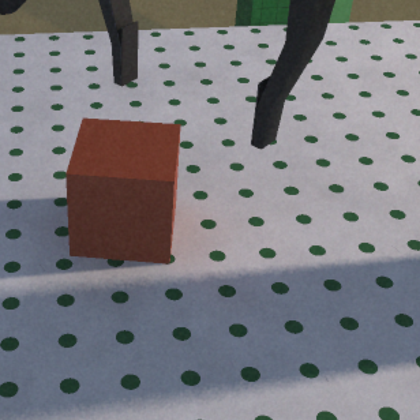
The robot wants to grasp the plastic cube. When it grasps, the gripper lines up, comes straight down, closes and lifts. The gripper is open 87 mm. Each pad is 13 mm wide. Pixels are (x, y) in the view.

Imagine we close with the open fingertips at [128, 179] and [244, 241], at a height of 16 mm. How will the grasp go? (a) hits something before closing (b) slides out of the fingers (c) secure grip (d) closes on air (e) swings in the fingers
a
